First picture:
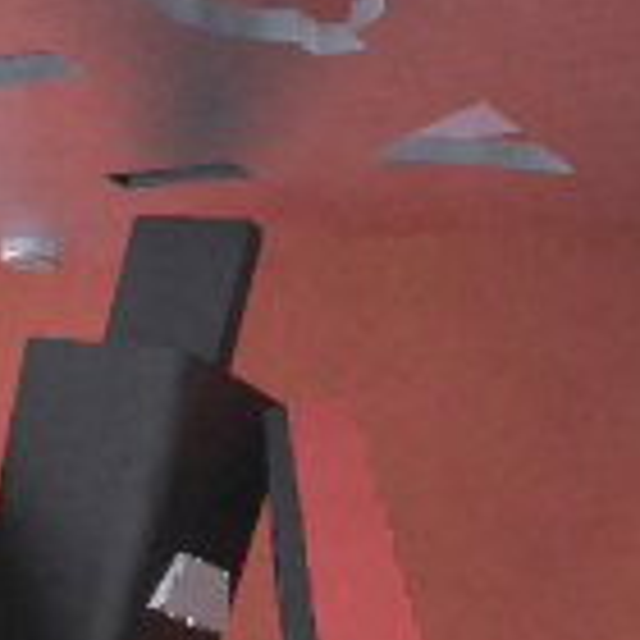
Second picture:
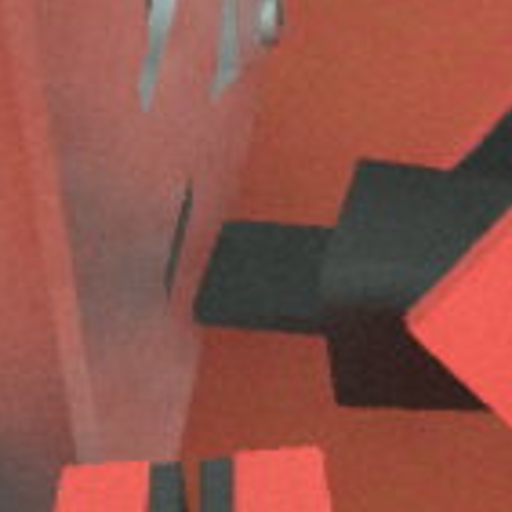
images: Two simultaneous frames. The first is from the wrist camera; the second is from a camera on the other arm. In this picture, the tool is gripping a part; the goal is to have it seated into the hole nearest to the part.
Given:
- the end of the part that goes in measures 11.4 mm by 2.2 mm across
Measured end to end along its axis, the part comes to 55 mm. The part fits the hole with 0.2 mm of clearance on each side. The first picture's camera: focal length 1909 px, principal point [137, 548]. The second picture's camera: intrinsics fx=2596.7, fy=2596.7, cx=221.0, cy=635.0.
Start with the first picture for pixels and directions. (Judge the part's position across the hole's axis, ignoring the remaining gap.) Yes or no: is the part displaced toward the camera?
No
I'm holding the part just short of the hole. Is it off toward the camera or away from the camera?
It's off away from the camera.
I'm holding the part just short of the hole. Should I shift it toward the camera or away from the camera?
I should shift it toward the camera.
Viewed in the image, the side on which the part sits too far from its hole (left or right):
Right
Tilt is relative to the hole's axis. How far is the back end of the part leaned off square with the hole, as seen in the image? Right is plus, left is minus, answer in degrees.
-7°
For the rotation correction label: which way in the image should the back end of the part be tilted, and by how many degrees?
Right, 7°
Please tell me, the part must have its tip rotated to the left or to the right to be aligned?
To the left.
